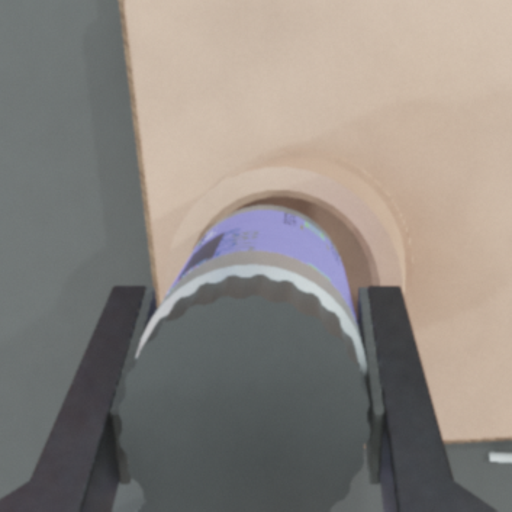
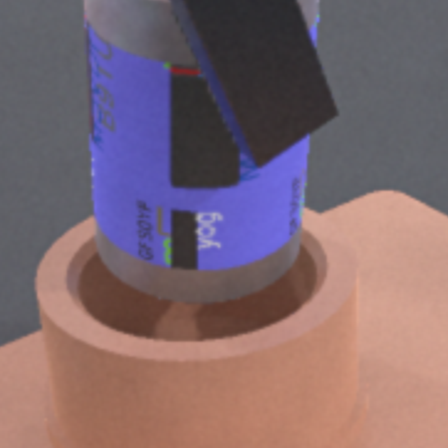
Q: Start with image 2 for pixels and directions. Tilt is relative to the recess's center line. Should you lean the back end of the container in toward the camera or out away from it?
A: away
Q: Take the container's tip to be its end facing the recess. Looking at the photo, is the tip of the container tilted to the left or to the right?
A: To the left.
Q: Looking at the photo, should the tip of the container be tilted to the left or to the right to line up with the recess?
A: To the right.
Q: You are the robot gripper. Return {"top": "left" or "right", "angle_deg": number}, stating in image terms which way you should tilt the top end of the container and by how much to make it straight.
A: {"top": "left", "angle_deg": 4}
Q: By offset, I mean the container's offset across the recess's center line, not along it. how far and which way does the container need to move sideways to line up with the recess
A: 0.6 mm left
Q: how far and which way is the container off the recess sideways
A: 0.6 mm right
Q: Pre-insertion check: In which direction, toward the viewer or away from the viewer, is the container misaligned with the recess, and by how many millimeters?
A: Away from the viewer, 3.9 mm
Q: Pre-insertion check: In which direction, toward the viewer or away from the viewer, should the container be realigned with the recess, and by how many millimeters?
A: Toward the viewer, 3.9 mm
